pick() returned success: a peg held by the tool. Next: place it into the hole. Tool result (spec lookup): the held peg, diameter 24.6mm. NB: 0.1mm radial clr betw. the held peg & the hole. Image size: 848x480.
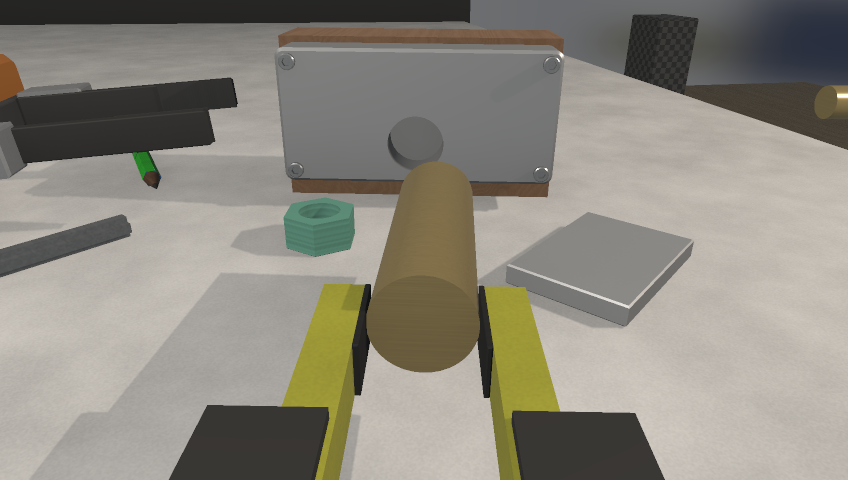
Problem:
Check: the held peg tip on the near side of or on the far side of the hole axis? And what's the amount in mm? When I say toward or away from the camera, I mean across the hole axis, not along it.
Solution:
Near side, 1.5 mm
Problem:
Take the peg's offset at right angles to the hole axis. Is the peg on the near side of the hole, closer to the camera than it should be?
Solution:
Yes
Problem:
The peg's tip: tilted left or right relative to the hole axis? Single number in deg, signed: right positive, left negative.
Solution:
+2
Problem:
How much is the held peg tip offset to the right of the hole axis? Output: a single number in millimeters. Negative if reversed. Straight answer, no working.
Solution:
+9.8
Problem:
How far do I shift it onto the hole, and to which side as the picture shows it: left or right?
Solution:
9.8 mm to the left
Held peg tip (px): (436, 196)
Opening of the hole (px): (415, 144)
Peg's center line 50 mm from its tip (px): (429, 262)
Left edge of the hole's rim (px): (387, 141)
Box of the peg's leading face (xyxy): [400, 161, 472, 229]
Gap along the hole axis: 66.0 mm
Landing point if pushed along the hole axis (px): (437, 143)
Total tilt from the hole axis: 2°
